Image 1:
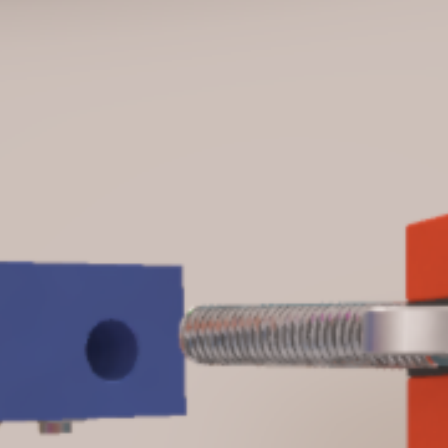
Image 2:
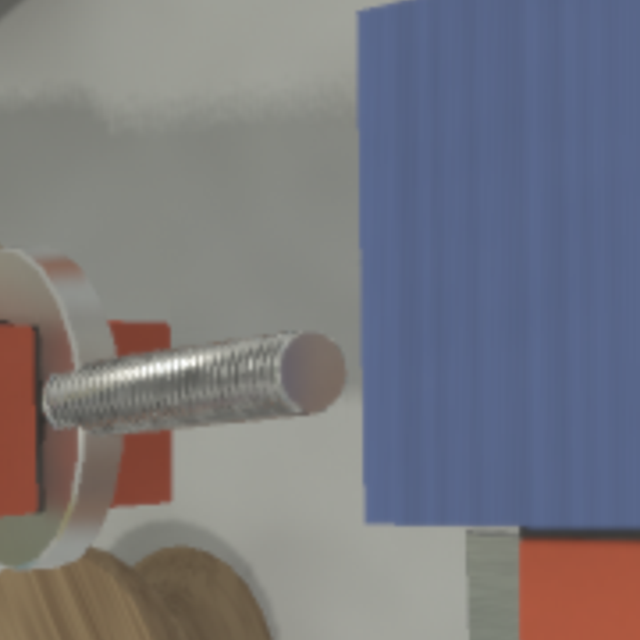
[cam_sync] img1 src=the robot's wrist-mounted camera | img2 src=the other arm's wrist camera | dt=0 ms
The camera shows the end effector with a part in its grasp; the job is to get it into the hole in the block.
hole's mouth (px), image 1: [113, 350]
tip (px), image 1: [200, 335]
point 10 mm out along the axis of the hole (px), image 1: [168, 347]
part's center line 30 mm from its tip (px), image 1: [412, 335]
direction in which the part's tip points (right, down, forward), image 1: [-0.65, -0.05, 0.76]
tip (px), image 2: [313, 371]
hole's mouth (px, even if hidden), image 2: [476, 375]
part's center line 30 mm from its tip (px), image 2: [100, 398]
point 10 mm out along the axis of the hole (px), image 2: [384, 380]
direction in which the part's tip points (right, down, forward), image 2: [0.57, -0.06, -0.82]
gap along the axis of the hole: 16.7 mm
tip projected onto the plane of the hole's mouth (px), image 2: [463, 362]
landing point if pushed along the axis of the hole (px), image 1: [106, 339]

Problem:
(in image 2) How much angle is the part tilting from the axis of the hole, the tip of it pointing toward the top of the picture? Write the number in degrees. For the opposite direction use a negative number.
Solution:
2

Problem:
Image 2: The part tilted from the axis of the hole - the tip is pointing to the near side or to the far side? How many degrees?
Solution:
near side, 2°

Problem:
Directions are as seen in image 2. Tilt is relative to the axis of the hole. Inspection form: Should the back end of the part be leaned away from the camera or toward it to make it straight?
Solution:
The back end should be leaned 2° toward the camera.

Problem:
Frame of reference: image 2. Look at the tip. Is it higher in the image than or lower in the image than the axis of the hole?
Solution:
higher

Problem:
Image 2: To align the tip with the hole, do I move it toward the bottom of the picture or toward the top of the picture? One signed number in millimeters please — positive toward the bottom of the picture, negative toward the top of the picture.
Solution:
0.9

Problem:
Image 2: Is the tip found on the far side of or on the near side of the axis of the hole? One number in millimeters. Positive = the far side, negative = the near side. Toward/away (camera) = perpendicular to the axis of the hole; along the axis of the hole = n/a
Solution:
-1.0

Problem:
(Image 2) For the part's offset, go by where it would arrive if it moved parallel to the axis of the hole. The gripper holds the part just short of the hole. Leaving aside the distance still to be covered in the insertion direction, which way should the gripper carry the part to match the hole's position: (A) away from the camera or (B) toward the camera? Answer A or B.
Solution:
A
